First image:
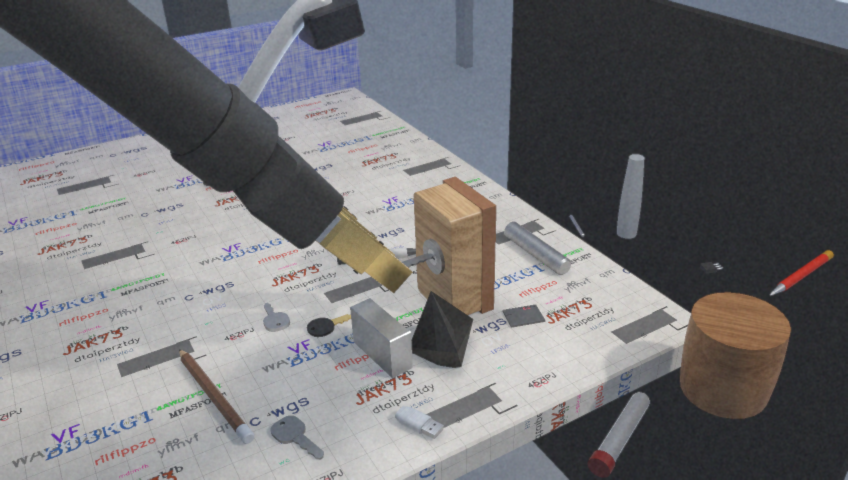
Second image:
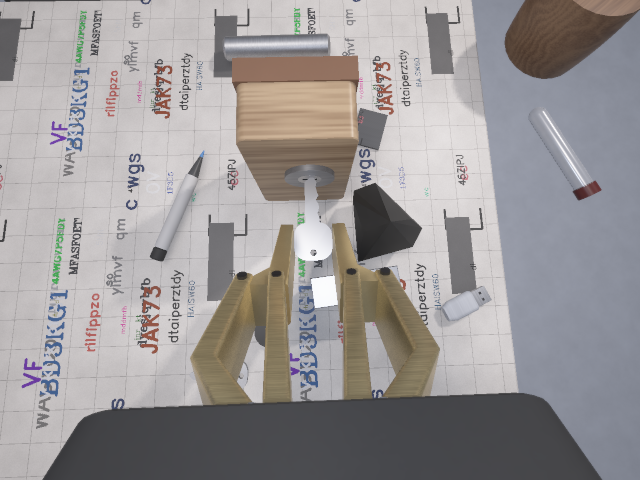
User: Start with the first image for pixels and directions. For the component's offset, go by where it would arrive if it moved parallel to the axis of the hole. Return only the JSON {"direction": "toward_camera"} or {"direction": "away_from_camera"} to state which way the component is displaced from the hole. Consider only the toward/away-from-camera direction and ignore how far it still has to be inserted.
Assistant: {"direction": "toward_camera"}

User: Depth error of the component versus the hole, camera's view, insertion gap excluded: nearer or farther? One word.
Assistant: nearer

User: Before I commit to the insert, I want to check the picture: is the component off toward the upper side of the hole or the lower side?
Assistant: It's off toward the upper side in the picture.

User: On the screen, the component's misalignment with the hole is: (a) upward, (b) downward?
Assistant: (a) upward
